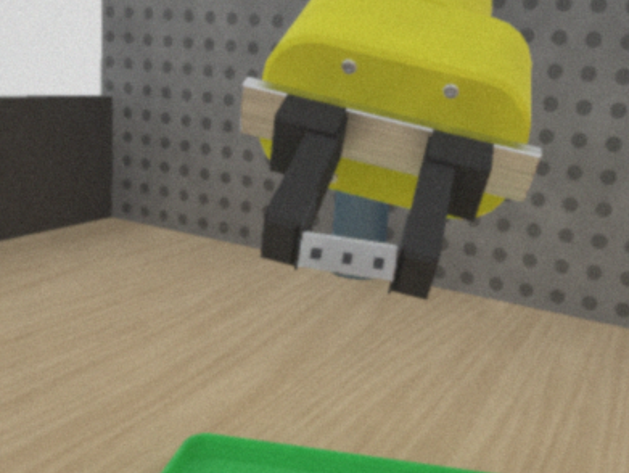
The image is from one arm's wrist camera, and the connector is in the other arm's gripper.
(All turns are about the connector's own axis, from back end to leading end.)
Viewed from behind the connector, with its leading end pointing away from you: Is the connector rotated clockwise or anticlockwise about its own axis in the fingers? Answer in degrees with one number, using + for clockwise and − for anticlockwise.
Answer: +5.4
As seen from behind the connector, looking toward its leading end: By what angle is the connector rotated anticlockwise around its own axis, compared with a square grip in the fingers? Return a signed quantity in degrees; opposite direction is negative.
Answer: -5.4
